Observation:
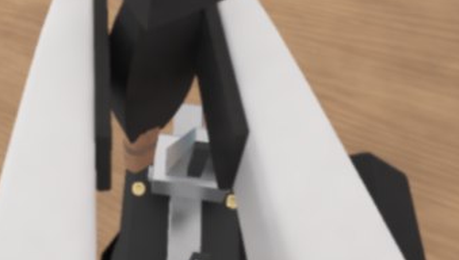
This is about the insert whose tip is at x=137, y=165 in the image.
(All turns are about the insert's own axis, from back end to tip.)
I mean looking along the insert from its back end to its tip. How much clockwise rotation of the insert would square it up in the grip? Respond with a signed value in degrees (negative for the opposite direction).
26.8
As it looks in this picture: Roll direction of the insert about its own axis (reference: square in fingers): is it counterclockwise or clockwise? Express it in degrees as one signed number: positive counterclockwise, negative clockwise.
26.8
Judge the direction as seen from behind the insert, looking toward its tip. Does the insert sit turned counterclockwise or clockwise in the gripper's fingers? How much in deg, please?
counterclockwise, 26.8°
